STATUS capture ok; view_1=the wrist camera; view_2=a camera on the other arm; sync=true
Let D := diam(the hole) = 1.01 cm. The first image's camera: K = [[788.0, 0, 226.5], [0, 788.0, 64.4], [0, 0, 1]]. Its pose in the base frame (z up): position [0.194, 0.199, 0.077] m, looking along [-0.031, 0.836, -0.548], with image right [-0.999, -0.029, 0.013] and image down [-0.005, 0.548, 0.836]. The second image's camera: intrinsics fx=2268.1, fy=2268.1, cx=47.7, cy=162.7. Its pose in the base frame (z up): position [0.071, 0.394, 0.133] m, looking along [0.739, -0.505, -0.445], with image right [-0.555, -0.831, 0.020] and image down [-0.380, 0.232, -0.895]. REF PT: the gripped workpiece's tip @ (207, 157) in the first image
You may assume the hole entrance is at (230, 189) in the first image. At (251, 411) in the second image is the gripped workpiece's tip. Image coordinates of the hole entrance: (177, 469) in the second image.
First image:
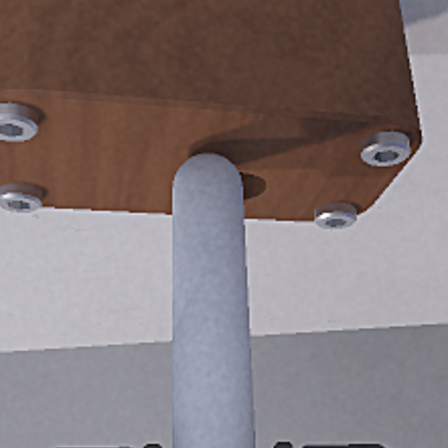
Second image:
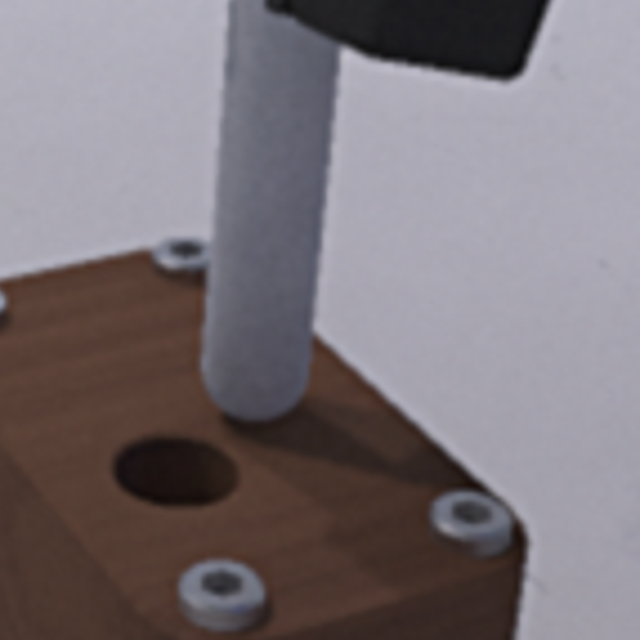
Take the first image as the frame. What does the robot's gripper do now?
Shift the gripped workpiece 3.1 mm right and 10.2 mm farther from the camera. Then push it straight in.
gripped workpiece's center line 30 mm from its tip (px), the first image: (212, 409)
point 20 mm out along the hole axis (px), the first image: (233, 336)
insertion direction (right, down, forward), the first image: [-0.01, -0.84, 0.55]
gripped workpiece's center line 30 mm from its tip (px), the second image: (280, 83)
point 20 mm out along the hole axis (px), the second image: (189, 247)
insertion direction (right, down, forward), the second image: [-0.02, 0.90, 0.45]
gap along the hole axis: 0.2 mm
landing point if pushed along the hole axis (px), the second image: (251, 412)
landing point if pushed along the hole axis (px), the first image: (207, 156)

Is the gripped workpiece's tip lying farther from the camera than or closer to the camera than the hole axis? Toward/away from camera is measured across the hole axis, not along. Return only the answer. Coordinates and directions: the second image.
farther

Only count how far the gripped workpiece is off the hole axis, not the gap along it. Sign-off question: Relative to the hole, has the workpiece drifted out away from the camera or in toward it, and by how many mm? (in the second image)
Out away from the camera, 9.0 mm
